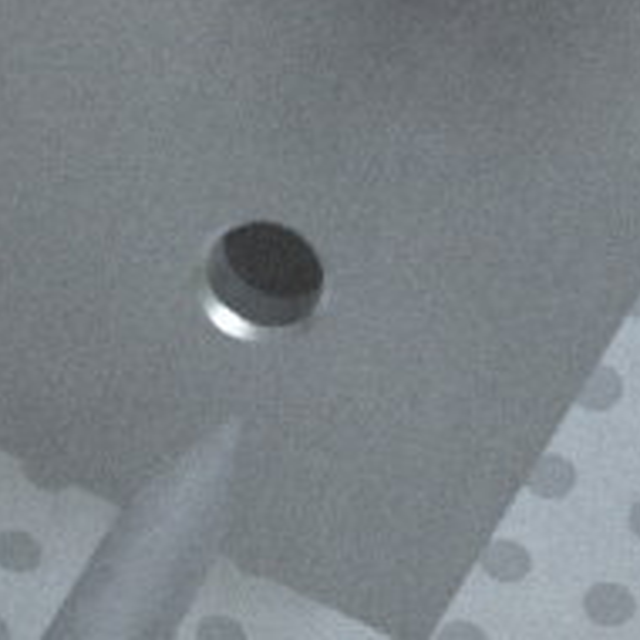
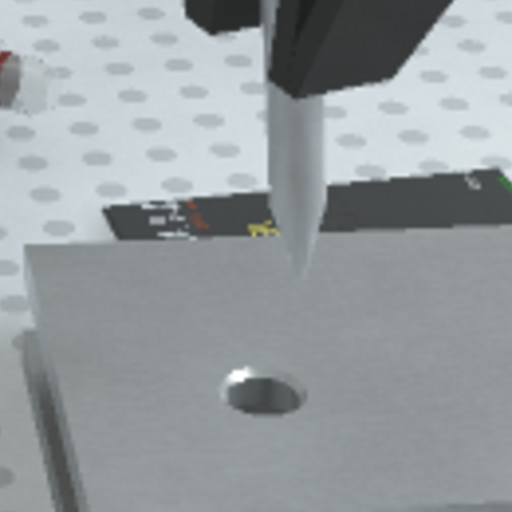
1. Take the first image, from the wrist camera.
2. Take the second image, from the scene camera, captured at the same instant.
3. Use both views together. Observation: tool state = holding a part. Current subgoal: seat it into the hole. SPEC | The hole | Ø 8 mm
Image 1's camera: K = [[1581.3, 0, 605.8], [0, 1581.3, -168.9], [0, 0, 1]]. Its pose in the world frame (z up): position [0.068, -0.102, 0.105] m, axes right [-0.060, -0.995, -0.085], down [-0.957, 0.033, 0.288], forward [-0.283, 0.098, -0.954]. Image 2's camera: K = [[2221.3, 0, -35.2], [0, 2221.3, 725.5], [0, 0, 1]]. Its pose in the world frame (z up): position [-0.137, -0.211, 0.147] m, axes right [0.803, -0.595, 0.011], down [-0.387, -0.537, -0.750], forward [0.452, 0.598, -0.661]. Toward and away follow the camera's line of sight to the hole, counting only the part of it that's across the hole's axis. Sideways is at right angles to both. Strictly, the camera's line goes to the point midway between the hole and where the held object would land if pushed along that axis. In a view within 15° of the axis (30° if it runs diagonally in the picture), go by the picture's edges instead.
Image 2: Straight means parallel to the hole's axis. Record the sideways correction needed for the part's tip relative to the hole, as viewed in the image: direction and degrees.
Left, 8.0°
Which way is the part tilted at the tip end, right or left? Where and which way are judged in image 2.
Right
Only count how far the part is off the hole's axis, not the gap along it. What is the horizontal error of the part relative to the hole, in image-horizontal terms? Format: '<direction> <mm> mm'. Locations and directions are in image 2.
right 2.4 mm
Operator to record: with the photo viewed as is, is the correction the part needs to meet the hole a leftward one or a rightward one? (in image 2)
Leftward
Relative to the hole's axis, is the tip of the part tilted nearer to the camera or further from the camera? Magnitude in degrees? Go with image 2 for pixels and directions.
Nearer, 0.9°
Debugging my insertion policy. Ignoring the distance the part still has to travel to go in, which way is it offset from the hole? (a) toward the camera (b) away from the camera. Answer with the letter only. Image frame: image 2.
a
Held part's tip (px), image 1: (232, 421)
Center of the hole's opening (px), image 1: (261, 281)
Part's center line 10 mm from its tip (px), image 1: (153, 560)
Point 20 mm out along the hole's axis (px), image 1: (154, 488)
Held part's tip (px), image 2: (300, 278)
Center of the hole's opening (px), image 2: (263, 391)
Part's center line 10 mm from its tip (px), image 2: (297, 188)
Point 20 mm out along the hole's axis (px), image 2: (282, 225)
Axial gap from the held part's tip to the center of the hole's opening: 15.1 mm
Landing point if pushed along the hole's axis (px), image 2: (284, 402)
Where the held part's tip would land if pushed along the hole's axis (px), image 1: (303, 274)
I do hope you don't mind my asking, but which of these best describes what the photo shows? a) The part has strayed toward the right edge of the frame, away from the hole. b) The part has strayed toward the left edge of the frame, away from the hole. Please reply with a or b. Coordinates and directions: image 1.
a
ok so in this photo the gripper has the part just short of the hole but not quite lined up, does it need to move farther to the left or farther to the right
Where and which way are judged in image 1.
farther to the left
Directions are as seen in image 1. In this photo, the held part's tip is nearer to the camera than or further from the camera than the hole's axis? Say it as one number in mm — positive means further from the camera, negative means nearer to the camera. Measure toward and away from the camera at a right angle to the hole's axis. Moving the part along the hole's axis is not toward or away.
-1.9
